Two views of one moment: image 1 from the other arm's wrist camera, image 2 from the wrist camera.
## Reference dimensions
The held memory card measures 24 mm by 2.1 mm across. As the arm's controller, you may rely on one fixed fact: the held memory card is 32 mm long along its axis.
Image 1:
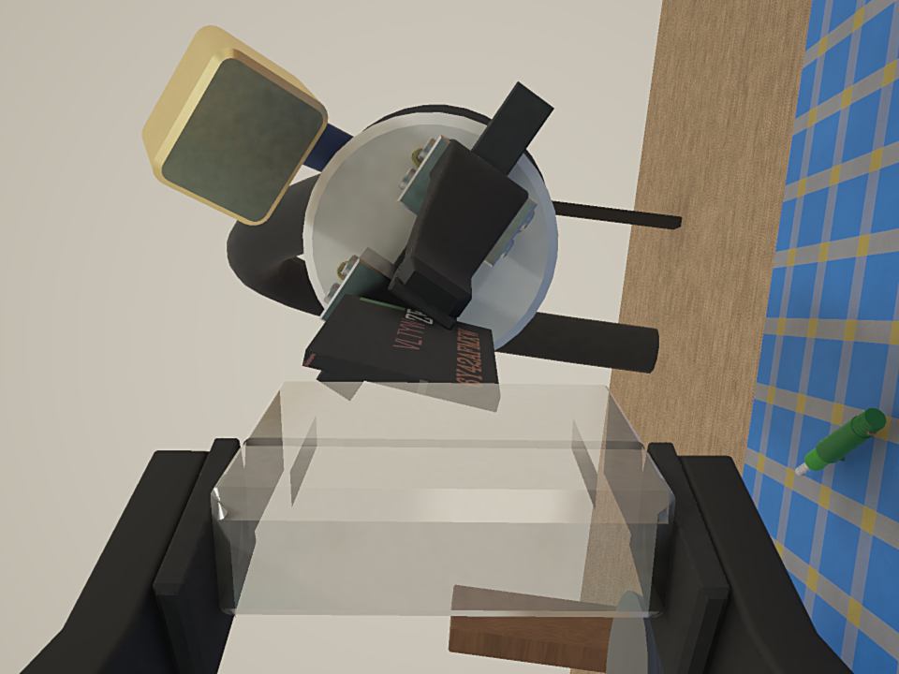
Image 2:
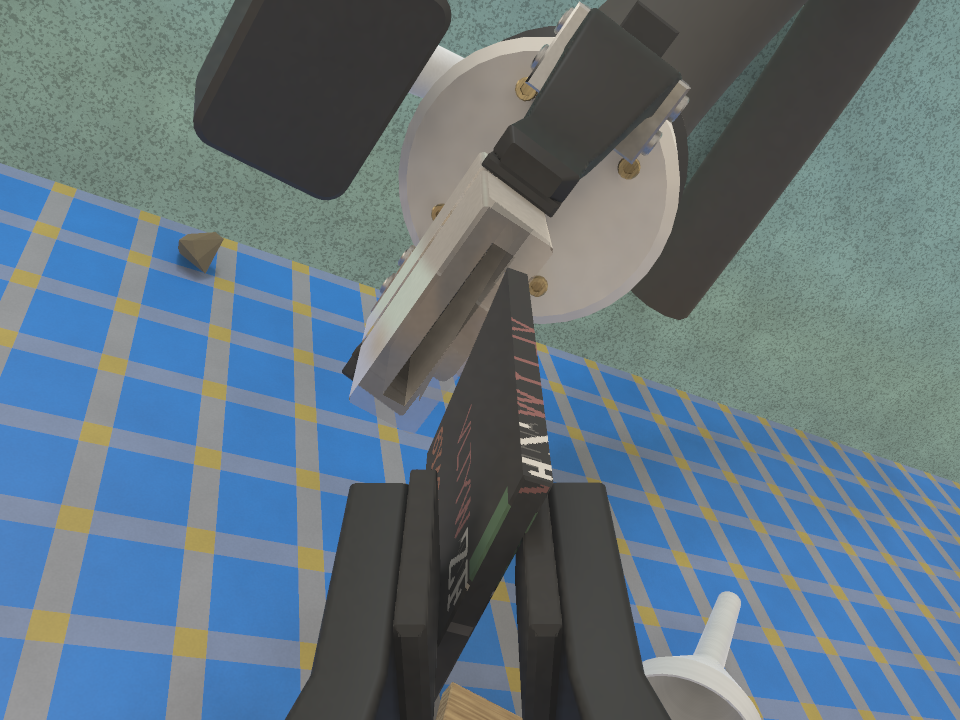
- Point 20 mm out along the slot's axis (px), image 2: x=441, y=419
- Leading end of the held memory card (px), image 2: x=474, y=368
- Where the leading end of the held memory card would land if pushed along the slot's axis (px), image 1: x=391, y=436
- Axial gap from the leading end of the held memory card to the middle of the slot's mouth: 16.5 mm
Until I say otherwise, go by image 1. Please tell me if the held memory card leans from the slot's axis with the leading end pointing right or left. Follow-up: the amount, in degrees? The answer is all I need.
Left, 1°
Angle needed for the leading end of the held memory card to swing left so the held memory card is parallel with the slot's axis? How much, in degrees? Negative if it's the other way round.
-1
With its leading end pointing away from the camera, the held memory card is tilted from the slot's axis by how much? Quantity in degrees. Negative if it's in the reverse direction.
0
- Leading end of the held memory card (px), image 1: x=401, y=382
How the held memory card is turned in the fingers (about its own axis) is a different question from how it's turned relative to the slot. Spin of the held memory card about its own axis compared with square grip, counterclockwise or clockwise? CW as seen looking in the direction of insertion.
Clockwise
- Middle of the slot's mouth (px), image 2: x=446, y=329
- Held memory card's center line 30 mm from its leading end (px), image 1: x=416, y=320
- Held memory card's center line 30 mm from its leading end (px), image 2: x=472, y=584
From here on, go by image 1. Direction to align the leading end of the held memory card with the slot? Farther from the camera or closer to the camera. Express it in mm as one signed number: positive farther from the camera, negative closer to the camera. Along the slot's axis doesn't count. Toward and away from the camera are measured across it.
-1.0
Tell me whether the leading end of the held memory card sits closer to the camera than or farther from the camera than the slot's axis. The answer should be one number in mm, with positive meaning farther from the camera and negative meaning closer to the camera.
1.0
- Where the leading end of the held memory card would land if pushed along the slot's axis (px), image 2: x=472, y=299
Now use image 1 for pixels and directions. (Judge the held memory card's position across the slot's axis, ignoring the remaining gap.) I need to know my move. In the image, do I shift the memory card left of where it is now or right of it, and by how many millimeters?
Right of it, 5.1 mm
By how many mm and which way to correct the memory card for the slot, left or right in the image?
5.1 mm right
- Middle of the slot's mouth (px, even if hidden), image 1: x=444, y=431
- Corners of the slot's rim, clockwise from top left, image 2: x=492, y=242, x=515, y=257, x=404, y=406, x=382, y=394
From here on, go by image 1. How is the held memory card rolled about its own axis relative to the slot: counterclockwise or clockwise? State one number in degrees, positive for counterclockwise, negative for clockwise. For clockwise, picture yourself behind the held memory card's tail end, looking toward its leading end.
13
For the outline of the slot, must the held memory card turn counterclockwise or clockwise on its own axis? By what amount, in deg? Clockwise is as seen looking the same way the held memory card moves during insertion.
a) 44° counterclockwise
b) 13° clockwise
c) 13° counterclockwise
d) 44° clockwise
b
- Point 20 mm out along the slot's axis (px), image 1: x=445, y=369
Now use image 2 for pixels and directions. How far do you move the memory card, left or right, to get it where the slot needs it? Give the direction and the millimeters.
3.2 mm left
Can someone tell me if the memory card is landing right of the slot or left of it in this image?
It's landing right of it.
